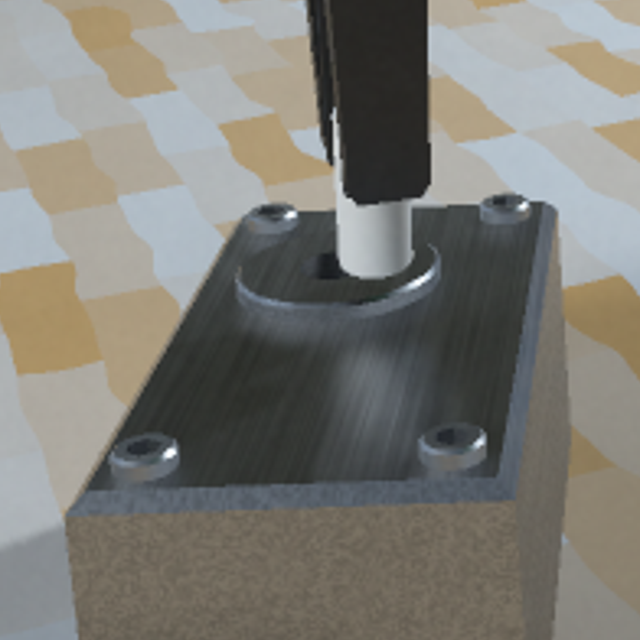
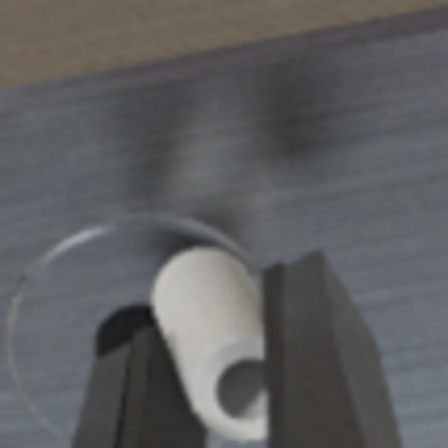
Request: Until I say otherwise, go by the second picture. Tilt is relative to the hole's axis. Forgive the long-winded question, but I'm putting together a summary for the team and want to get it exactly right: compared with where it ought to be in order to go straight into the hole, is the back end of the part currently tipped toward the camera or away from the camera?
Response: Toward

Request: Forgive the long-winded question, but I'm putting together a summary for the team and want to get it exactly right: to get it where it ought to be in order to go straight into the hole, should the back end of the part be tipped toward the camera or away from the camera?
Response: Away

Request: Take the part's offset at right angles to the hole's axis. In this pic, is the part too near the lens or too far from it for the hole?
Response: Too near

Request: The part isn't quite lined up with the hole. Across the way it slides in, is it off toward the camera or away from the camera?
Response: toward

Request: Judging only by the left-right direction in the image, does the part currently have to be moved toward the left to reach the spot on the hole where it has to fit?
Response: Yes

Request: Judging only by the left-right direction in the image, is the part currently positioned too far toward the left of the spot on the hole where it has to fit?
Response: No

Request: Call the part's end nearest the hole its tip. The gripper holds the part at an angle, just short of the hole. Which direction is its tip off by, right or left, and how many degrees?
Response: Left, 10 degrees
